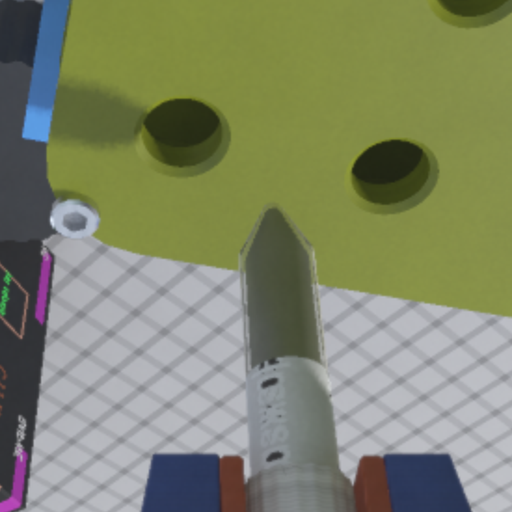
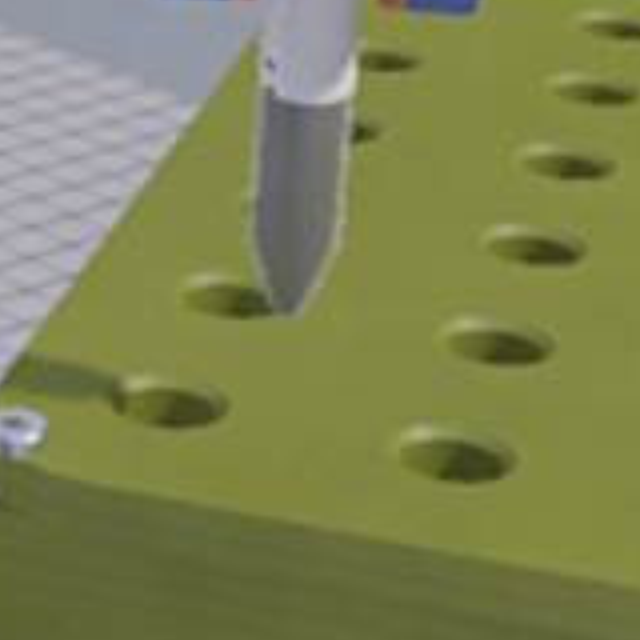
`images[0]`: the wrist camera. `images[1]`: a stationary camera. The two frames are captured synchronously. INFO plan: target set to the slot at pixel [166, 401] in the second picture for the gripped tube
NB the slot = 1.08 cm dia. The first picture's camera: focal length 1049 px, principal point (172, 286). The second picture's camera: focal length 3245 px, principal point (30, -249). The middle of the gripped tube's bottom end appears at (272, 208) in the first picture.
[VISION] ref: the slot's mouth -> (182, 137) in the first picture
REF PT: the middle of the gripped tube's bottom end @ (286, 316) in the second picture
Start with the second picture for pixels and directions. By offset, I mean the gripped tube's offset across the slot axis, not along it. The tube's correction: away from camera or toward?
Away from the camera.
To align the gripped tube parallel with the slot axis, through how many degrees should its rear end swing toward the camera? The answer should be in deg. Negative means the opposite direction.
-8
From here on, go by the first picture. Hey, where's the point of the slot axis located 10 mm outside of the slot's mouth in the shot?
(183, 182)
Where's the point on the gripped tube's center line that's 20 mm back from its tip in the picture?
(283, 334)
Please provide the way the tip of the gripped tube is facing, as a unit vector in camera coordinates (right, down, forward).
[0.00, -0.76, 0.65]
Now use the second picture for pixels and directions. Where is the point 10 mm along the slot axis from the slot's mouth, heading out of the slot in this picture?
(174, 309)
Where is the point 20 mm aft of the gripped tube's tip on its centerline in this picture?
(301, 140)
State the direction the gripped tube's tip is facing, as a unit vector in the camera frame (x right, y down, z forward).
[-0.04, 0.93, 0.38]
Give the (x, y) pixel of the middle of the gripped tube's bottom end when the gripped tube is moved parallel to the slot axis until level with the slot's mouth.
(277, 423)
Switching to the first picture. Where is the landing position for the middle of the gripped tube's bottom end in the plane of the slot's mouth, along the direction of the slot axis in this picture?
(265, 156)
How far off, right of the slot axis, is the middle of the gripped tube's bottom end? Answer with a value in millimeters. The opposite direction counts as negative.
10.8
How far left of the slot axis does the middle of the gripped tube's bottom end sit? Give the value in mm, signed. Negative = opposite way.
-10.8
